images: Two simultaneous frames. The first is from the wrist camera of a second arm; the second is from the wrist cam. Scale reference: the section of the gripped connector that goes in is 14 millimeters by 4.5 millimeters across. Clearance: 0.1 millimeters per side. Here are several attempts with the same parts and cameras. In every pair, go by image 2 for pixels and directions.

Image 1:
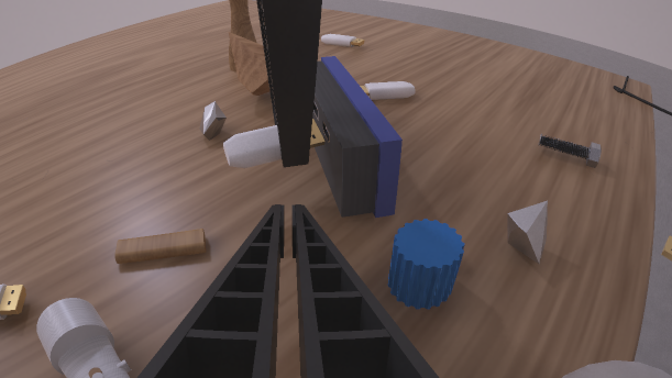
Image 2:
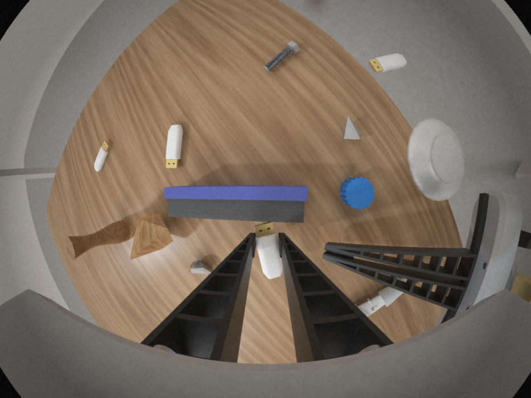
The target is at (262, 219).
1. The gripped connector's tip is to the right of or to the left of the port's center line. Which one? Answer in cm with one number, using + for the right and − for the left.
0.00

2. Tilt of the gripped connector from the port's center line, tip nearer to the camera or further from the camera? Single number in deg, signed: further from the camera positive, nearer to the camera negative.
2

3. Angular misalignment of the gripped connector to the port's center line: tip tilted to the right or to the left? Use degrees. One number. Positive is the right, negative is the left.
-12
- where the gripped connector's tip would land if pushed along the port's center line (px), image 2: (262, 219)

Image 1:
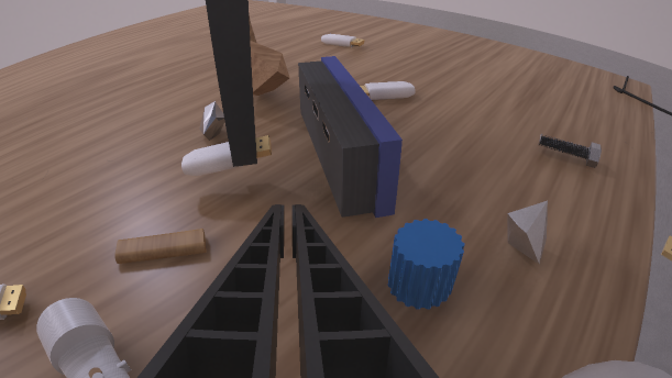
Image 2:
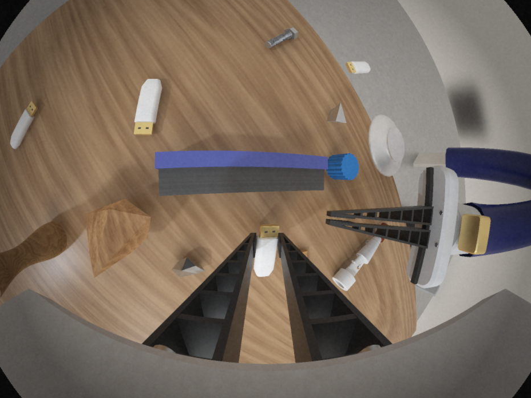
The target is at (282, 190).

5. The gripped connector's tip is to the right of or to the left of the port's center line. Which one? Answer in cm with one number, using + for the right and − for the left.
-0.91

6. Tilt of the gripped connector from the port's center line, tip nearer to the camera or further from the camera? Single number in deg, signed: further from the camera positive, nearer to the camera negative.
-7

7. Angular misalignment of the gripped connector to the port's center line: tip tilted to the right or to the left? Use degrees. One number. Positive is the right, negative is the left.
7
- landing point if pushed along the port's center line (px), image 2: (269, 189)

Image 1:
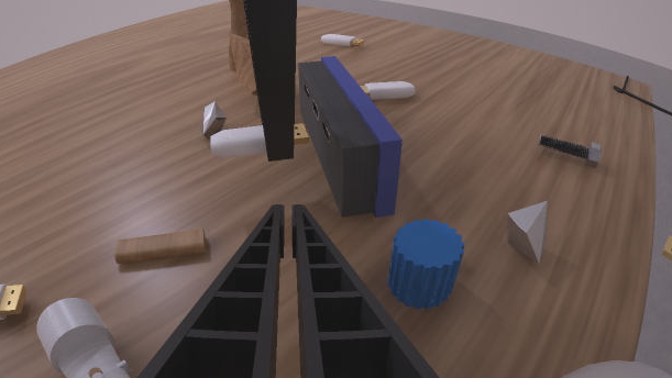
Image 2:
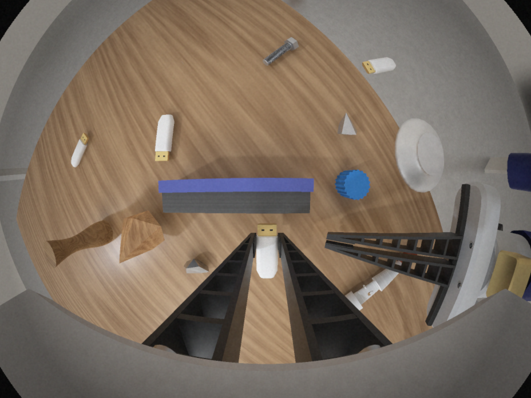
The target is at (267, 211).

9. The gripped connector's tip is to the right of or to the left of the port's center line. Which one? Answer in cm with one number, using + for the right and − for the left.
0.00

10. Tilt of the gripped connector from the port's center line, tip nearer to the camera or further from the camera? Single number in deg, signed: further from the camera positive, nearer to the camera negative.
0

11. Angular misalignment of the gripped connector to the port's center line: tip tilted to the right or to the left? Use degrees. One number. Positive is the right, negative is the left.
0
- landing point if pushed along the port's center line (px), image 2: (267, 211)

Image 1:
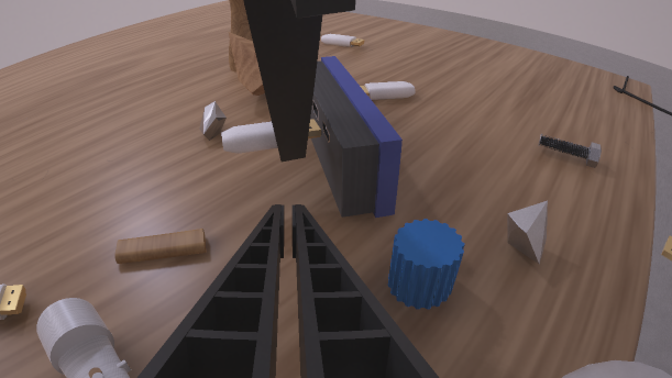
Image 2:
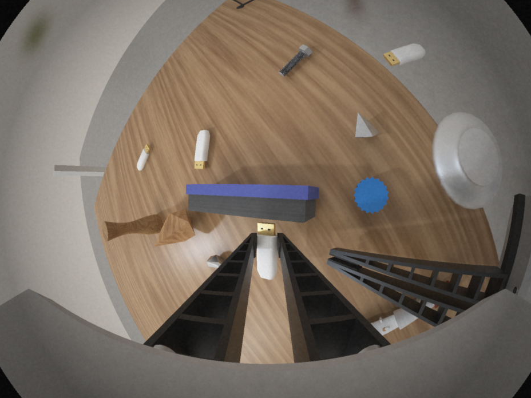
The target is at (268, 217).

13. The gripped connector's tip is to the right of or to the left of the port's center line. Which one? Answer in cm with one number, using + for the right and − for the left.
-0.10

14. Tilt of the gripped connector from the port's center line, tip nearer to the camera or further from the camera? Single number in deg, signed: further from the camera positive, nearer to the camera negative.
1

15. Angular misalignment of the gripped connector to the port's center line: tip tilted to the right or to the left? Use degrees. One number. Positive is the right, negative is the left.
-2
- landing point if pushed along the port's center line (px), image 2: (267, 218)
